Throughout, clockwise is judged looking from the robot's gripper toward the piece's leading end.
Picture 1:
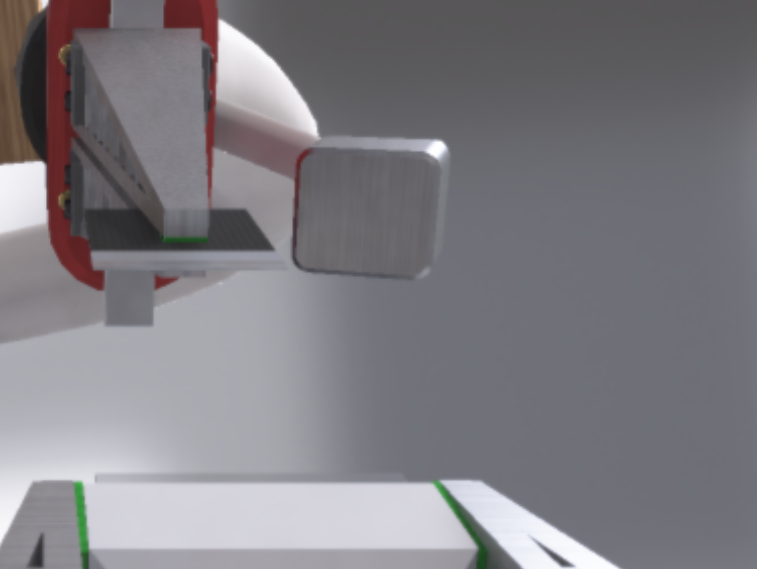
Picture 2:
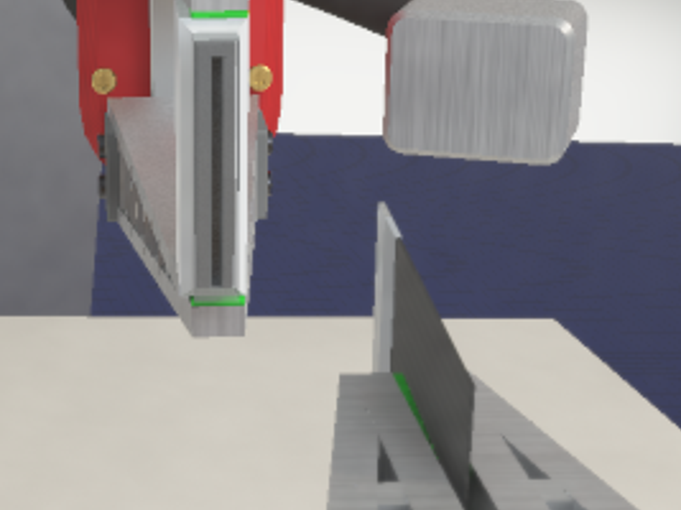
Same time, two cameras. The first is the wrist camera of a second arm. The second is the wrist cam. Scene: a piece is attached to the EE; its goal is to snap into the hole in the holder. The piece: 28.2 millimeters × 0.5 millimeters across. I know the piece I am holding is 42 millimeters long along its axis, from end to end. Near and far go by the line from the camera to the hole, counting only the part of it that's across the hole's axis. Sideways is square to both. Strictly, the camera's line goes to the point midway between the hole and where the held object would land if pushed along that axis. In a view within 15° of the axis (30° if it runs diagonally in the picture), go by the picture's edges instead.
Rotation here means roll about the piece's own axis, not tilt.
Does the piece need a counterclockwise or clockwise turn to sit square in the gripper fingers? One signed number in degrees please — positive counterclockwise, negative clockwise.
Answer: 0
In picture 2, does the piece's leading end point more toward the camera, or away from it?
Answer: away
